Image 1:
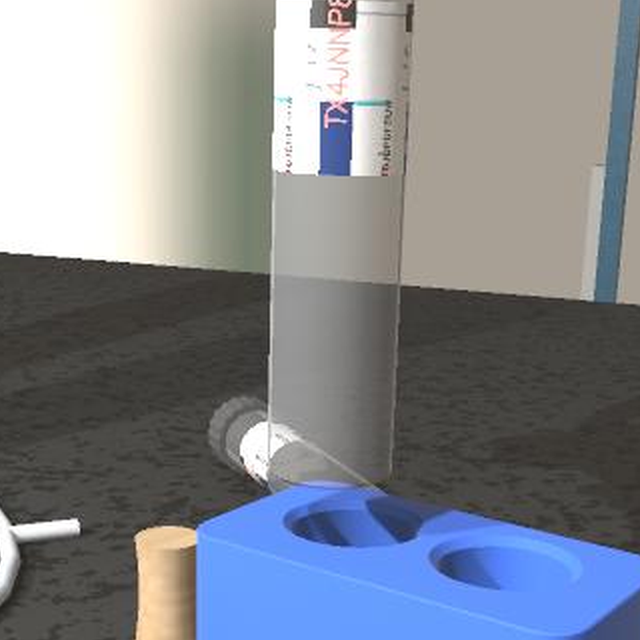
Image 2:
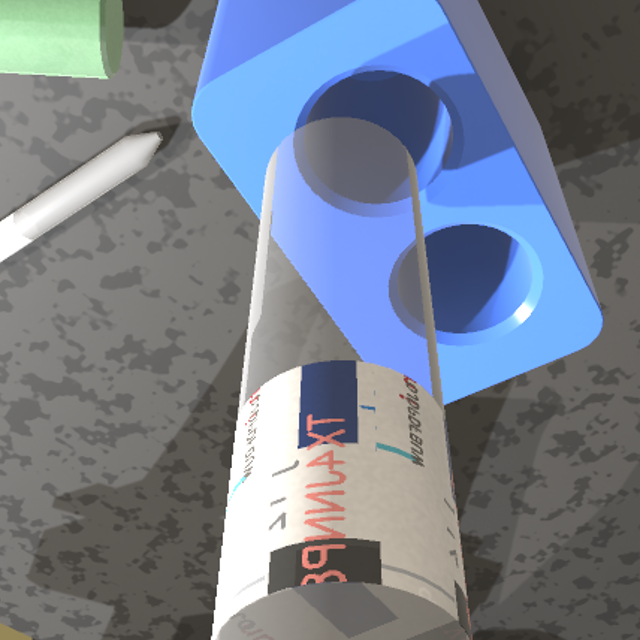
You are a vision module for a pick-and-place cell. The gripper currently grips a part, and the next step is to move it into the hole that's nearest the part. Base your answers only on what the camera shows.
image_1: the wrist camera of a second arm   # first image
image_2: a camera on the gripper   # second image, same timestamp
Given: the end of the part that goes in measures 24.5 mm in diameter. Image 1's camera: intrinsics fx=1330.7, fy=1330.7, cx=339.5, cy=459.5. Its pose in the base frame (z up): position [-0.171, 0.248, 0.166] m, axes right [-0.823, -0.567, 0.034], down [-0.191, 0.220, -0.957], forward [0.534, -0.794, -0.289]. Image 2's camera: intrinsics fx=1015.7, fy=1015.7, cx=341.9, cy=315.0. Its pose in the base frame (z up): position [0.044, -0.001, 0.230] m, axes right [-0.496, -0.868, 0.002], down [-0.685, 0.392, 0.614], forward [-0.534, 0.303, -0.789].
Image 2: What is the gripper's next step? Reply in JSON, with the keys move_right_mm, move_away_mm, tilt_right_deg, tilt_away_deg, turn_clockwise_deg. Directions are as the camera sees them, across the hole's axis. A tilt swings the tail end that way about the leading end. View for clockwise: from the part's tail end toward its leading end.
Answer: {"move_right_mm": 6.4, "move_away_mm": -0.4, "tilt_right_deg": 0, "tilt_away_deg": 0, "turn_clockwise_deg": 0}
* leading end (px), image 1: (329, 472)
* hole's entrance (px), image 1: (354, 522)
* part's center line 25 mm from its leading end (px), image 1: (333, 348)
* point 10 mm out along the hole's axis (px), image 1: (356, 475)
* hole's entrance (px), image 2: (378, 145)
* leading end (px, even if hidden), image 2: (341, 183)
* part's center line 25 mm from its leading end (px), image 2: (341, 272)
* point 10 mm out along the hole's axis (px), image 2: (380, 174)
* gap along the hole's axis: 11.5 mm
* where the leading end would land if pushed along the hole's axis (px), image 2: (341, 148)
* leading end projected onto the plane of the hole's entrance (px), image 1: (327, 527)
